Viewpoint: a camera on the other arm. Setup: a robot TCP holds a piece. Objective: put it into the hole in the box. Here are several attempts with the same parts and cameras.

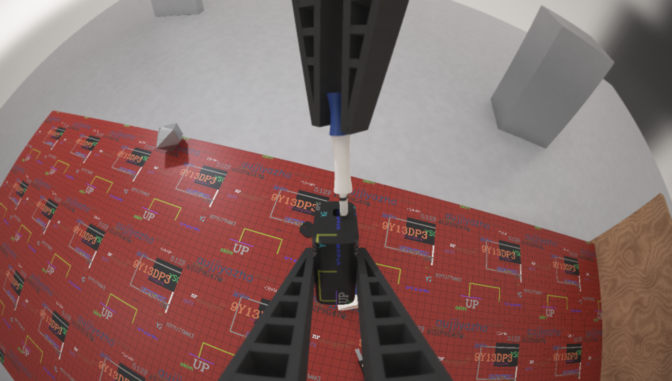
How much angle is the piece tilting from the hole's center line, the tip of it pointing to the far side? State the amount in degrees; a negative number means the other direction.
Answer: -10
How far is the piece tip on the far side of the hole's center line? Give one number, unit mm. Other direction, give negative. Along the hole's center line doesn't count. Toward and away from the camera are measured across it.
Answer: -1.5
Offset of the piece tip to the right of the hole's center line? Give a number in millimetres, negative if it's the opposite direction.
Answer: 3.5

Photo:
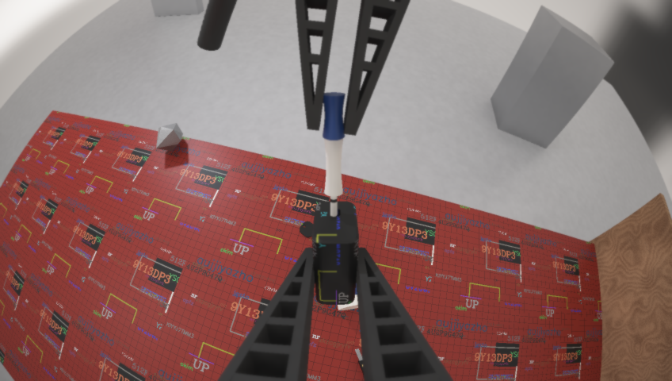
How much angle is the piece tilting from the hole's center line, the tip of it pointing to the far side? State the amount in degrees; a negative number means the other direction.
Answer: -4
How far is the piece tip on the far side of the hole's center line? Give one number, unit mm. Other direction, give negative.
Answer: -1.2
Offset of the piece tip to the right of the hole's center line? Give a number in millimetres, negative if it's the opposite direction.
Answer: -1.4

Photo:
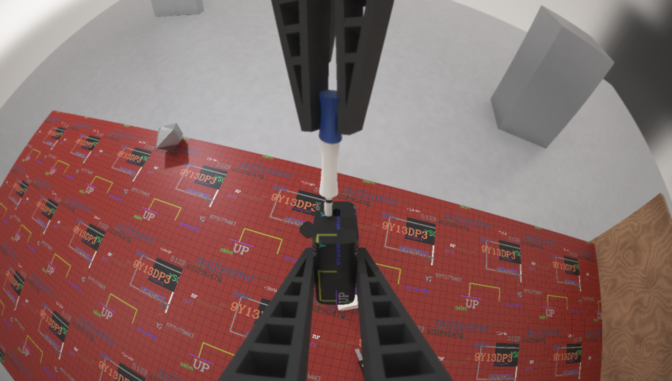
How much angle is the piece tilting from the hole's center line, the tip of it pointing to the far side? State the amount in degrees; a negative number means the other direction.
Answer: 2
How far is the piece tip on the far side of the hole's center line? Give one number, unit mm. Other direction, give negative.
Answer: -2.0
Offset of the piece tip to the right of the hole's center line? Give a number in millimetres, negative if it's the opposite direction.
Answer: -3.9

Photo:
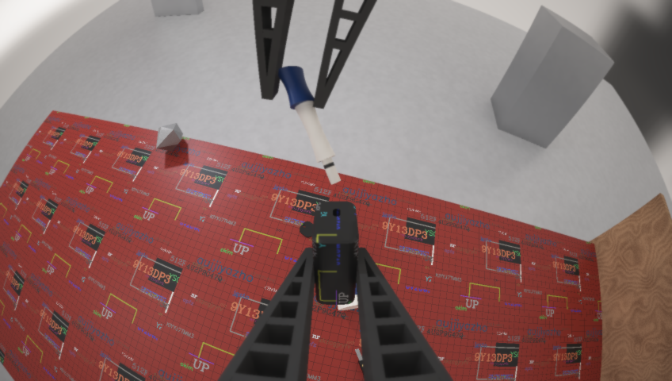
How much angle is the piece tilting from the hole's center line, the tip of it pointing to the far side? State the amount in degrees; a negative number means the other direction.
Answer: -24
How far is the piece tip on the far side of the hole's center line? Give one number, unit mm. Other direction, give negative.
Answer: -2.7
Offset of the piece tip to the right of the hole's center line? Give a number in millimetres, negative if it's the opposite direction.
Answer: -0.3

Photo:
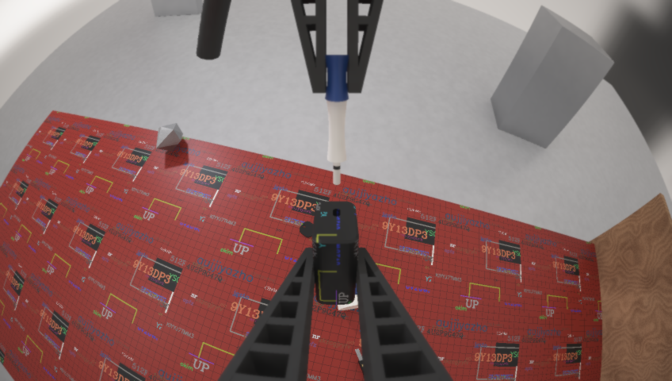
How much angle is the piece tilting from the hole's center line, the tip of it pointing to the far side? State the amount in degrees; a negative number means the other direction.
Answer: 0
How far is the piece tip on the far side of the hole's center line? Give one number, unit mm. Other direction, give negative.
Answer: 0.0
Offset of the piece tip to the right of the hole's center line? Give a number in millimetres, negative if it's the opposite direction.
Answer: 0.0

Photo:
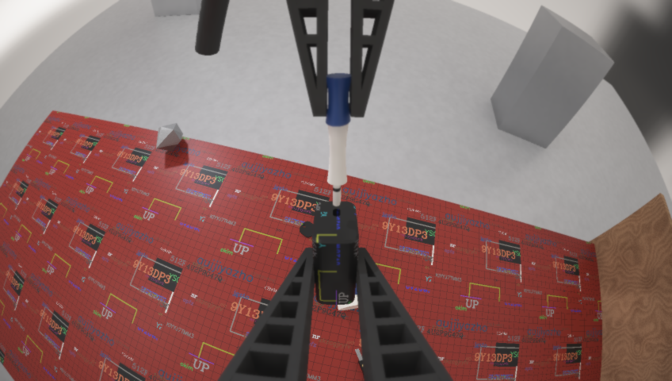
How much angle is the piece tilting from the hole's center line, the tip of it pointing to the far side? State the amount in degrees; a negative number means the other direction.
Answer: 2
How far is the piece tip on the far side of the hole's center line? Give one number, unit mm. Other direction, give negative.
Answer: -5.2
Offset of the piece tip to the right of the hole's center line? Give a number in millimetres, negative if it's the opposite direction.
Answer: 0.1

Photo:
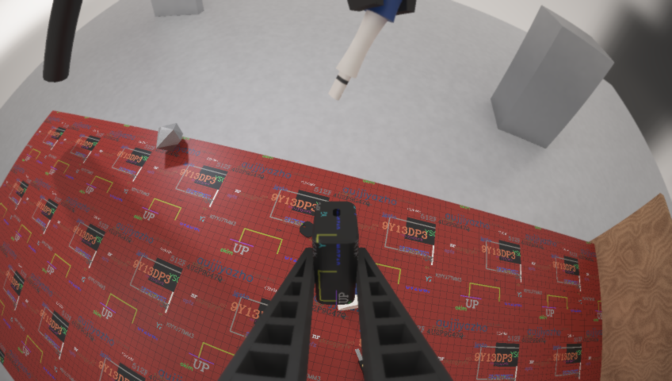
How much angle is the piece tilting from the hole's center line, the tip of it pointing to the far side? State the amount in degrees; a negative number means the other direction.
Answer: 5
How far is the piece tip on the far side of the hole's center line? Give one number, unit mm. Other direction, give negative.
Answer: 1.5
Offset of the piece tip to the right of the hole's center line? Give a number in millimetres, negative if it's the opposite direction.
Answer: -1.3

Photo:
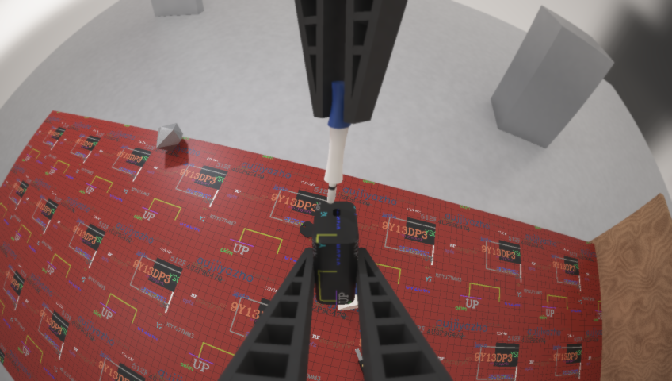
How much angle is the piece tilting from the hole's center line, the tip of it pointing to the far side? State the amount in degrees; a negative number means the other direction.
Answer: -1
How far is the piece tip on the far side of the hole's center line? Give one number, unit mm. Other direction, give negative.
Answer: 3.0
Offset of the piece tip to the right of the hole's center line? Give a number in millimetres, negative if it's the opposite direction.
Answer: -2.6
